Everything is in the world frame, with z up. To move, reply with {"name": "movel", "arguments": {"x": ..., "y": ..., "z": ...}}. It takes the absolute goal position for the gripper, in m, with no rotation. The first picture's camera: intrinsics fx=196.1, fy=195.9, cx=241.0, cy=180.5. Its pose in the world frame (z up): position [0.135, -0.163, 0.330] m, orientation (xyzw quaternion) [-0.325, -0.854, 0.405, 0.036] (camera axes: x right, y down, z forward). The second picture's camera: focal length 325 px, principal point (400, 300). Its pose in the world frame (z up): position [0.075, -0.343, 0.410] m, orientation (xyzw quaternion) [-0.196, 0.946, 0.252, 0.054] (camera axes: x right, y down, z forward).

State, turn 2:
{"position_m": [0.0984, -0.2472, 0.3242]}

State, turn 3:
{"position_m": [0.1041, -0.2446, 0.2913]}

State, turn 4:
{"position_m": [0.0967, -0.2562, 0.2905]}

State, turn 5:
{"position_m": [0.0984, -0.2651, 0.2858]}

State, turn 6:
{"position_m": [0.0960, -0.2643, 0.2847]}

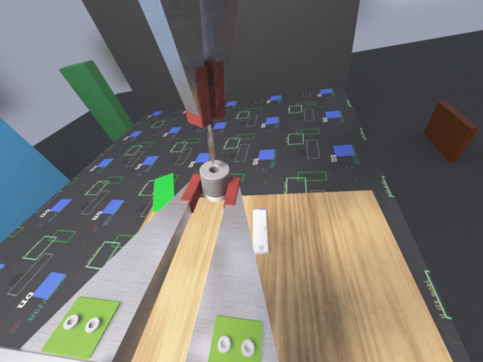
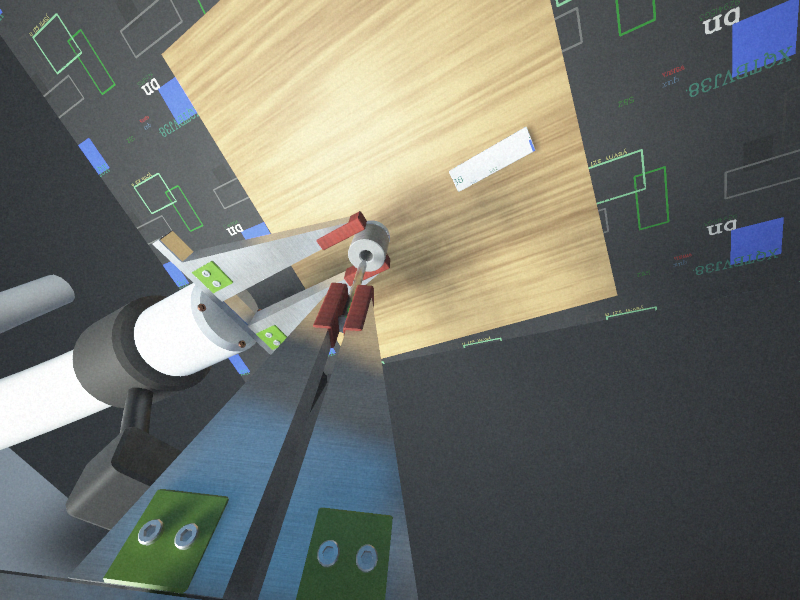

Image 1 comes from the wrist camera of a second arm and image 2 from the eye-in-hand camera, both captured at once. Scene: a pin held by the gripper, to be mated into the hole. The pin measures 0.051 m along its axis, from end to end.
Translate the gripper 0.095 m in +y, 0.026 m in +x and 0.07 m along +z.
{"name": "movel", "arguments": {"x": 0.1220, "y": -0.1693, "z": 0.3547}}
